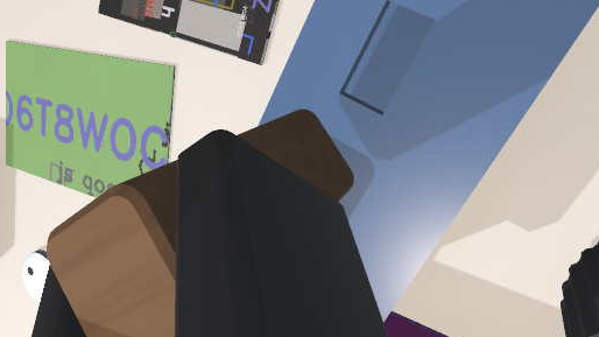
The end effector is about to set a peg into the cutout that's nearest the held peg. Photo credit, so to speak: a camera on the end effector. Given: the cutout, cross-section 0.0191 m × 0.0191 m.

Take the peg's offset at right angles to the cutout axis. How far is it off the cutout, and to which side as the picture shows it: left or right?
1 mm to the left
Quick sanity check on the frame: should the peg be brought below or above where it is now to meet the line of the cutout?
Below
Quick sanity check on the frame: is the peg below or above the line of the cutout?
Above
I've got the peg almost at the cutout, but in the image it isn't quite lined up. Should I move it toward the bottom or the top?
bottom
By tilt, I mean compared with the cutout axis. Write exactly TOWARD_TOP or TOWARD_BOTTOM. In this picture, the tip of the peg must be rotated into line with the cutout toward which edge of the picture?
TOWARD_BOTTOM
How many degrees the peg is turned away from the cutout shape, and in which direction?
30° clockwise
